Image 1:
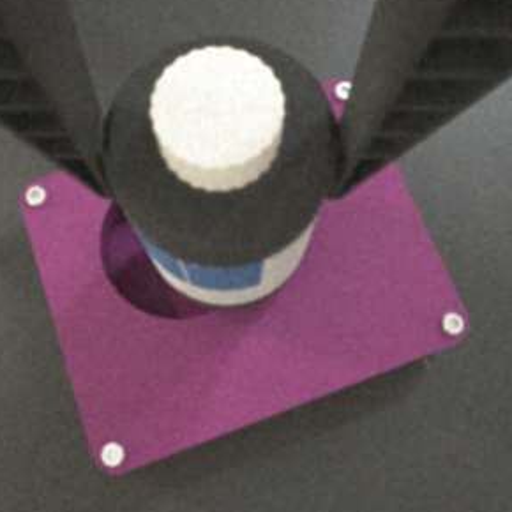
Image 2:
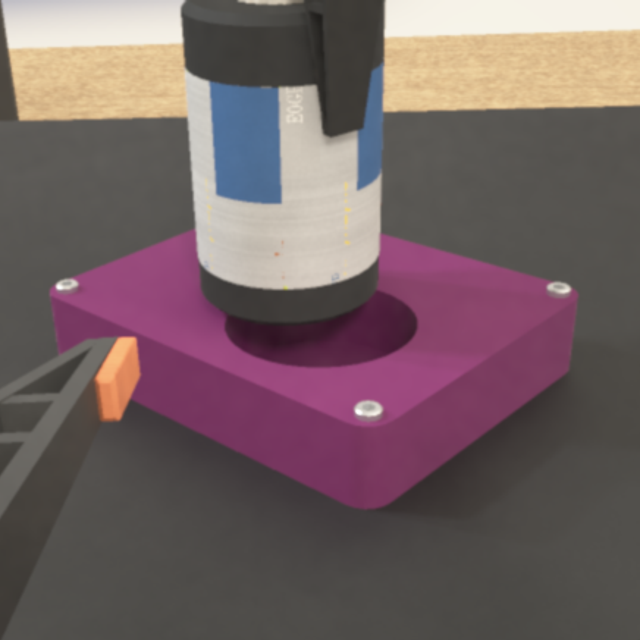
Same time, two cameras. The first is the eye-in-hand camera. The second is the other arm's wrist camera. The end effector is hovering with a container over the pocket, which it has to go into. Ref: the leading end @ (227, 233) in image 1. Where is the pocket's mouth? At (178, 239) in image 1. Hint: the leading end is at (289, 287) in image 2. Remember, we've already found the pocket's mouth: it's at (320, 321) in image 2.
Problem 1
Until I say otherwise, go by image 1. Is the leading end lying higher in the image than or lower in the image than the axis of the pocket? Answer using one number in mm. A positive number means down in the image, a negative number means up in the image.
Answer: -1

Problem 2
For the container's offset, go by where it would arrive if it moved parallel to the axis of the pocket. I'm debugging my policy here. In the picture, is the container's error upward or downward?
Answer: Upward

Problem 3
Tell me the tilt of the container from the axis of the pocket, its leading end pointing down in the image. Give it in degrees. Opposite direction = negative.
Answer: 1.0

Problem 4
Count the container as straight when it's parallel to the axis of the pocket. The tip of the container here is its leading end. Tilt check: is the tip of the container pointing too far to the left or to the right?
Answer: right

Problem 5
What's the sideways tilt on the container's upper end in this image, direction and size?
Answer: Left, 1.7°

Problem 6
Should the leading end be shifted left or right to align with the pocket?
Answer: left

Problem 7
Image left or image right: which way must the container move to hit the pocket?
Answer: Image left
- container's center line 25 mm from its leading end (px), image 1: (225, 208)
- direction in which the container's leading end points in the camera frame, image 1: [0.03, 0.30, 0.95]
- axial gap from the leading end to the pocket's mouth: 4 mm
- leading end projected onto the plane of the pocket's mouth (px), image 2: (289, 301)
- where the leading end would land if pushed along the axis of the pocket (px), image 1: (227, 236)

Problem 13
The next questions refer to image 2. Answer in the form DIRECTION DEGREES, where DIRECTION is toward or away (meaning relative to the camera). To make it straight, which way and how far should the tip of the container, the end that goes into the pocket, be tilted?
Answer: toward 2.0

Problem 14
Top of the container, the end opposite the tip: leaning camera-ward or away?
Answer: Camera-ward
